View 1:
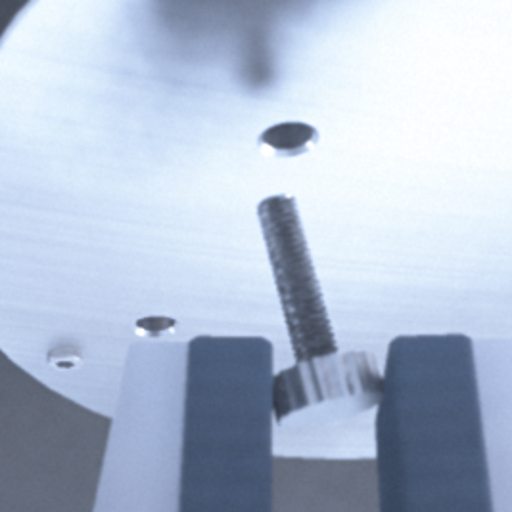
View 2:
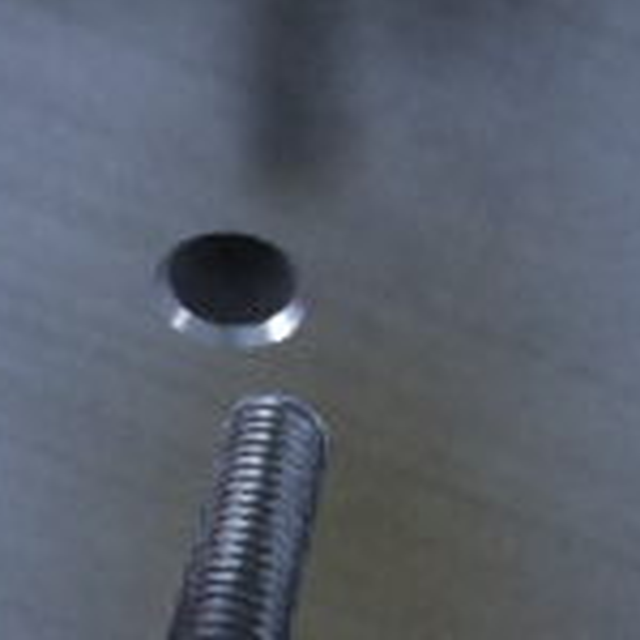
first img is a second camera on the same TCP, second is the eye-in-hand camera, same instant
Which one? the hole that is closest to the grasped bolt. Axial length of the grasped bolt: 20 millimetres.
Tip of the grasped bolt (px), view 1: x=275, y=202
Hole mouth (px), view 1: x=288, y=139
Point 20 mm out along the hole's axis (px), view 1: x=315, y=326
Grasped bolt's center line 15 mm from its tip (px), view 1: x=316, y=352
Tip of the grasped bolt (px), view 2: x=277, y=434
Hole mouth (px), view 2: x=231, y=290
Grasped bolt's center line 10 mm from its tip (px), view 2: x=230, y=632
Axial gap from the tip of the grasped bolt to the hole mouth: 6.9 mm
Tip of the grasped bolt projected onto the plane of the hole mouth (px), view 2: x=283, y=294
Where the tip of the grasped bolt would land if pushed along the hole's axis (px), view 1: x=267, y=142

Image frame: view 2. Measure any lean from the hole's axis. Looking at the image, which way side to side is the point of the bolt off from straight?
Right

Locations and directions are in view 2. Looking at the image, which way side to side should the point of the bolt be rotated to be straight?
Left

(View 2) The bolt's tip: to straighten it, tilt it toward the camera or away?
Toward, by 8°.

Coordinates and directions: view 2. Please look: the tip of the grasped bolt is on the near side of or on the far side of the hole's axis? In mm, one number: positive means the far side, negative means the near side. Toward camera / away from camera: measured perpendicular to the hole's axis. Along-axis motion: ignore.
-0.1

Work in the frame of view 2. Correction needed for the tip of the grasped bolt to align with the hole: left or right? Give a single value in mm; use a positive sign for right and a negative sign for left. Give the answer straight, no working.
-2.0

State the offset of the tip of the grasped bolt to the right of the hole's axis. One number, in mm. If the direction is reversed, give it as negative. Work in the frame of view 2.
2.0
